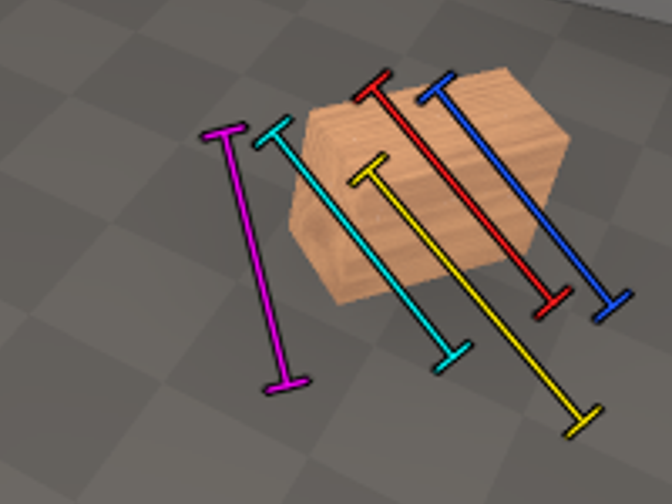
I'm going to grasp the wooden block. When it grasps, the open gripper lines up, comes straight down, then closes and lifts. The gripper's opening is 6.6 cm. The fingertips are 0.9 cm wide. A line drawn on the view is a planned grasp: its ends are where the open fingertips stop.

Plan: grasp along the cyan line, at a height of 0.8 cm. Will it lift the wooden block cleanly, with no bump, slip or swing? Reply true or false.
true
